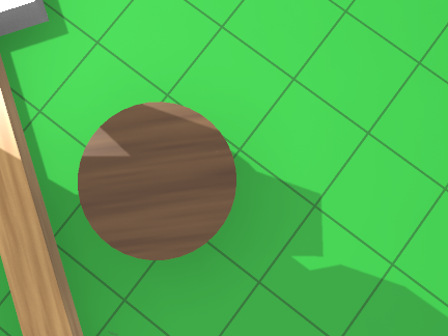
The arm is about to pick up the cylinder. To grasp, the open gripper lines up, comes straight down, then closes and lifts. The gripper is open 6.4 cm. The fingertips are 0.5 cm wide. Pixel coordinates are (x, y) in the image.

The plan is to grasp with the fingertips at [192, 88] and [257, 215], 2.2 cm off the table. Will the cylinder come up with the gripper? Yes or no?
No
